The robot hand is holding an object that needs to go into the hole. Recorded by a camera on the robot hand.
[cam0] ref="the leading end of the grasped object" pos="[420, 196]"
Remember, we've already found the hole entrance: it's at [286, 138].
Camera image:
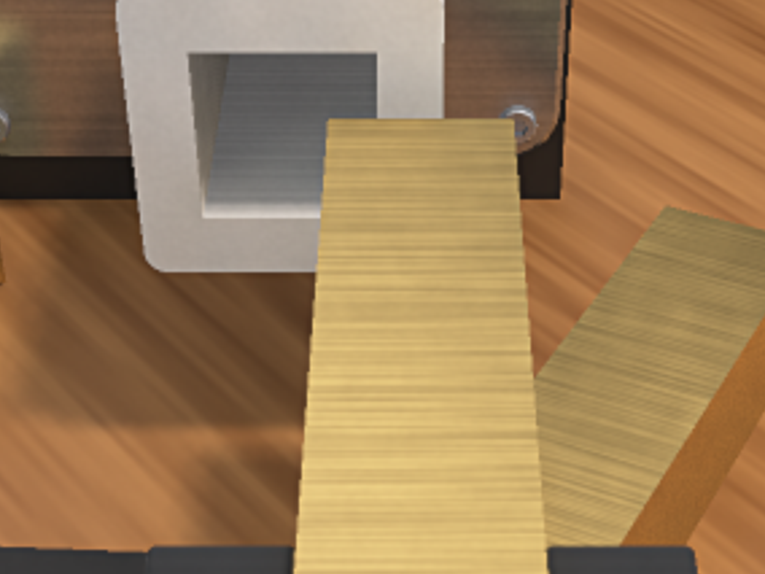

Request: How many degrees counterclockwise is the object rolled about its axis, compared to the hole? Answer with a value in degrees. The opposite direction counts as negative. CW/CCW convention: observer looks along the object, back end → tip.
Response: 0
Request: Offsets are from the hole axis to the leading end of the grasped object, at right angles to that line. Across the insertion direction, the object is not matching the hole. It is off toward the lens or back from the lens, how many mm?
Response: Back from the lens, 1.8 mm.
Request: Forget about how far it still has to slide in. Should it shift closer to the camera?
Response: Yes
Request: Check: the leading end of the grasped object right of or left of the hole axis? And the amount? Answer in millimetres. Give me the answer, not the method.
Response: Right, 13.5 mm
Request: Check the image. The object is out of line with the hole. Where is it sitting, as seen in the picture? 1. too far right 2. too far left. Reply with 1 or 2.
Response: 1
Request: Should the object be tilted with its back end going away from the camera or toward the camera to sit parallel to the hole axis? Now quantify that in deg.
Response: 0°
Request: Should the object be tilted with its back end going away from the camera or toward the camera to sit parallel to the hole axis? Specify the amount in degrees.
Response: 0°
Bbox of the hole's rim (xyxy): [187, 52, 379, 218]
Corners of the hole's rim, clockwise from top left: [187, 52], [376, 52], [379, 218], [202, 218]
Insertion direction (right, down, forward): [0.00, -0.69, 0.73]
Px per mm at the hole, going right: 10.1
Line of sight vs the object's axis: 30°
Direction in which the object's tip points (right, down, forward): [0.00, -0.69, 0.73]
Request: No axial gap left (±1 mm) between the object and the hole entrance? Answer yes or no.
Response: No
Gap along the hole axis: 6.3 mm
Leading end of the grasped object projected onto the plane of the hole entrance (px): [420, 163]
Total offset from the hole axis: 13.6 mm
